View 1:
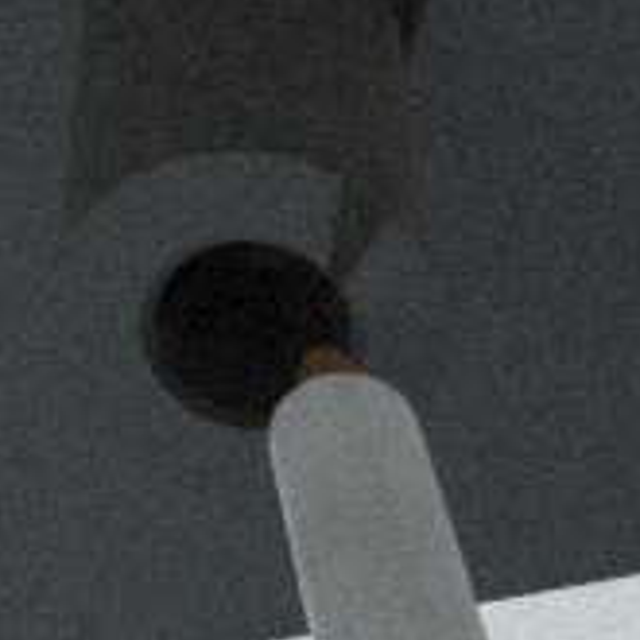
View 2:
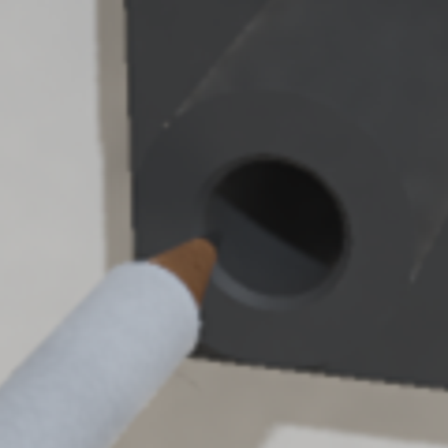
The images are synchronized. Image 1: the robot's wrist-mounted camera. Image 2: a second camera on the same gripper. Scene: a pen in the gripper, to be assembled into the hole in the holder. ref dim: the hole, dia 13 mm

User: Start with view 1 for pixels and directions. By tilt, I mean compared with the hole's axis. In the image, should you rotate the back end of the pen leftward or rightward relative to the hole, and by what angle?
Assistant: Leftward, 4.0°
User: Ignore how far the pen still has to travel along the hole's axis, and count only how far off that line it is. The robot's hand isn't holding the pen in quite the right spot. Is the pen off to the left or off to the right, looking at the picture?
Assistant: It's off to the right.
